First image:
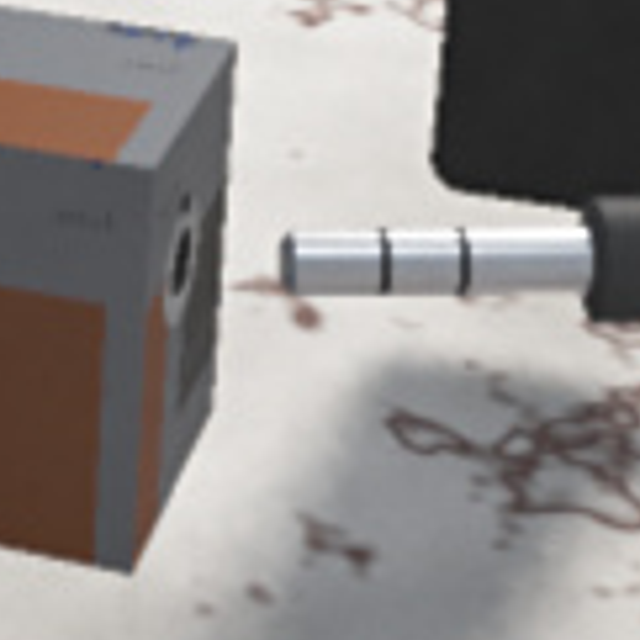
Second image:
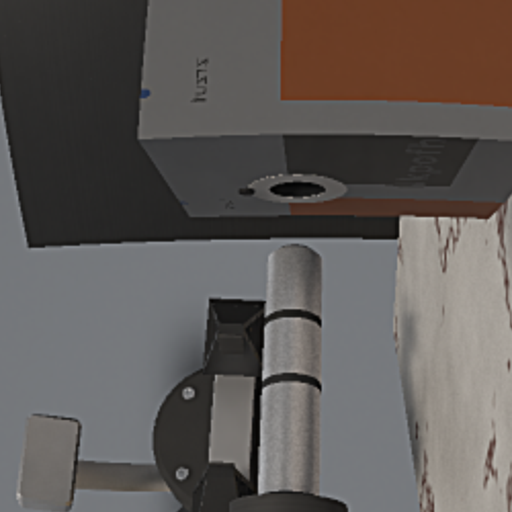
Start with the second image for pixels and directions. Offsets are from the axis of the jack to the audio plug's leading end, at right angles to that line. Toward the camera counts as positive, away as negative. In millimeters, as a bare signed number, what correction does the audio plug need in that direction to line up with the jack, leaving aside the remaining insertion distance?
-3.3
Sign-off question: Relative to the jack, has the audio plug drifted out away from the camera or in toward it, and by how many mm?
In toward the camera, 3.3 mm
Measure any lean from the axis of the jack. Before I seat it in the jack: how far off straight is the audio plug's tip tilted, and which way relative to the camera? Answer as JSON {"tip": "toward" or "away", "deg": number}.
{"tip": "away", "deg": 21}
